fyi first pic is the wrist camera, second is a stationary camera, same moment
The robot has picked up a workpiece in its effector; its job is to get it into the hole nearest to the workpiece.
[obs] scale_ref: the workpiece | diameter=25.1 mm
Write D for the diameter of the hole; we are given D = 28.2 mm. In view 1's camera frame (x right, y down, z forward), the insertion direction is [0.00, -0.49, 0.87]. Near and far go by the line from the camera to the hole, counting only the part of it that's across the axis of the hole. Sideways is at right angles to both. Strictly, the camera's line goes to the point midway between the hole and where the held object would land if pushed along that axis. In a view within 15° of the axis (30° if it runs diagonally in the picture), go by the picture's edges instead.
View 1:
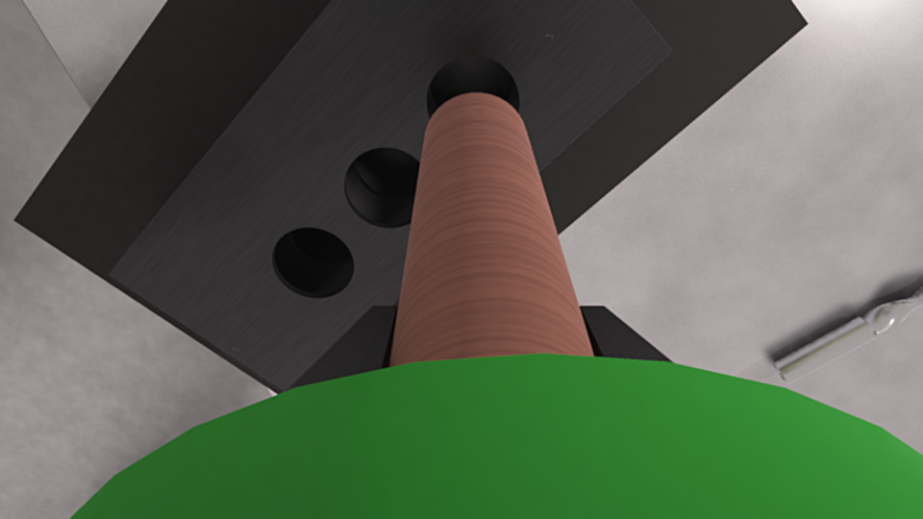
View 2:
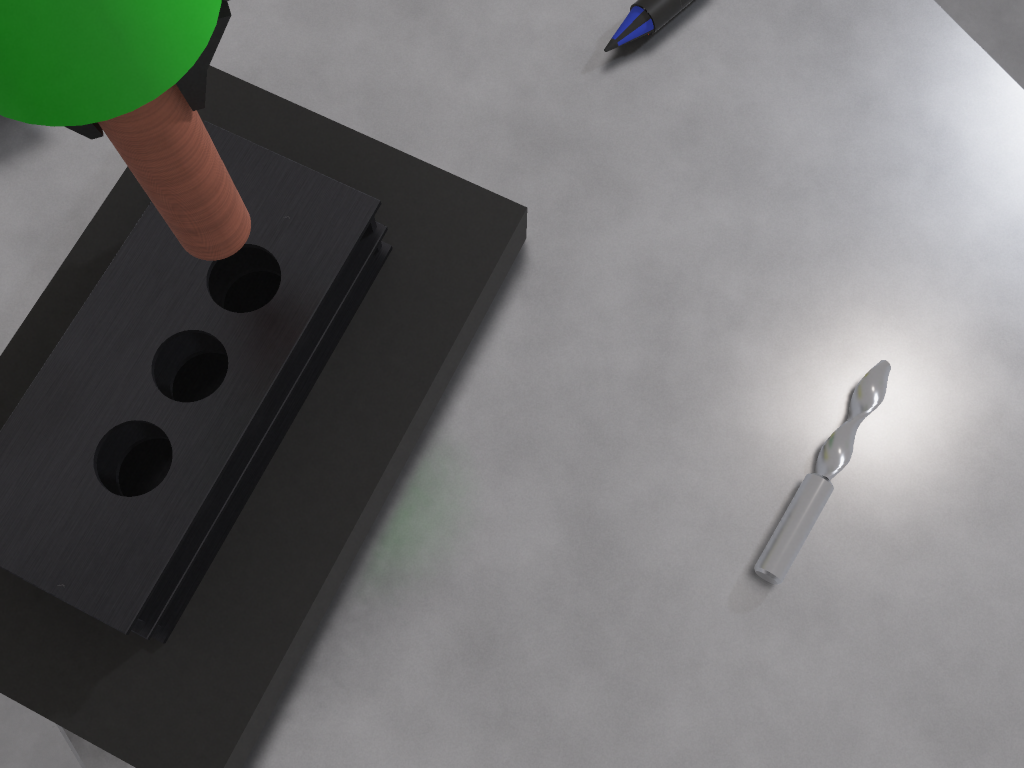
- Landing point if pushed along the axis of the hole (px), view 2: [242, 274]
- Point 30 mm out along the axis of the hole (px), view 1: [474, 135]
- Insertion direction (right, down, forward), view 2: [0.00, 0.30, 0.95]
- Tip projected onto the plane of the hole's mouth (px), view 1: [472, 99]
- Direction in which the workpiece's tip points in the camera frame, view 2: [0.00, 0.30, 0.95]
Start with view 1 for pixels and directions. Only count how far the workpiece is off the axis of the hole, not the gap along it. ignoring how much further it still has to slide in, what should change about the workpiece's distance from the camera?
make it farther
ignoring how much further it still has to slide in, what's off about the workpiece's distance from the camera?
it's too close
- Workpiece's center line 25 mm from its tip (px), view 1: [478, 184]
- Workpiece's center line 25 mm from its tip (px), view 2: [193, 192]
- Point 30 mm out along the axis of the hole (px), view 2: [223, 244]
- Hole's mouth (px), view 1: [472, 103]
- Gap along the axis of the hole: 41 mm
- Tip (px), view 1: [475, 144]
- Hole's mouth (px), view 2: [243, 278]
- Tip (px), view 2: [214, 226]
